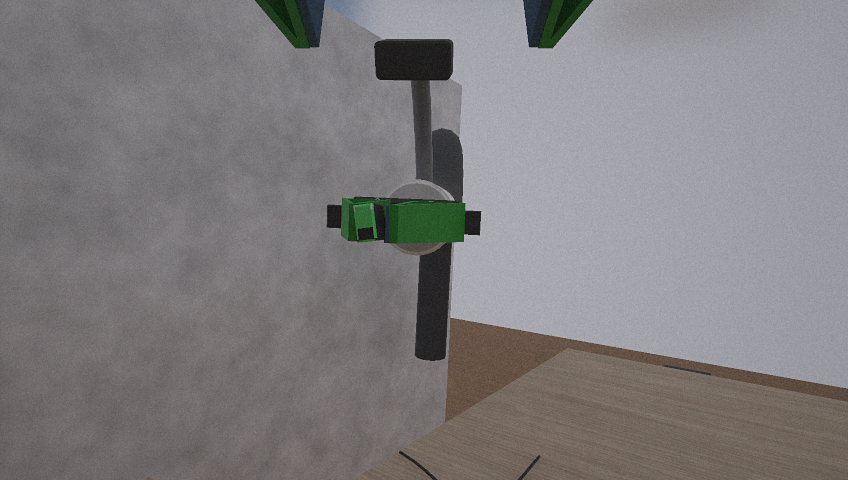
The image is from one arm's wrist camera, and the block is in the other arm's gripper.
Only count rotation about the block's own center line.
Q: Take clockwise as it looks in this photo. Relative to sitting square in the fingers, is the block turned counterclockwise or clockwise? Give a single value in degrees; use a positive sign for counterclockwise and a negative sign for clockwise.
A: 10
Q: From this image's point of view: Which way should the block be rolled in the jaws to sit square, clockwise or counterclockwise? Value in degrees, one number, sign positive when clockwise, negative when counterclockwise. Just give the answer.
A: 10
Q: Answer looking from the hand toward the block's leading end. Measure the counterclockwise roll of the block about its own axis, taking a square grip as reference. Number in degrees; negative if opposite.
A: -10
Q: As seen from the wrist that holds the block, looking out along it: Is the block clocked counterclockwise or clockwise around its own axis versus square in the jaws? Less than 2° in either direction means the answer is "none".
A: Clockwise
